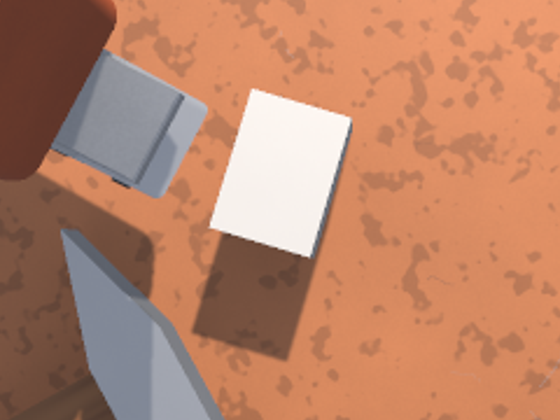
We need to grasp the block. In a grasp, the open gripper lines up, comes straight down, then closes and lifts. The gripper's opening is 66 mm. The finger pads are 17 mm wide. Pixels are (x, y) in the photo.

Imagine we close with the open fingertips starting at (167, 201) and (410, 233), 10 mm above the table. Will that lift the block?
Yes
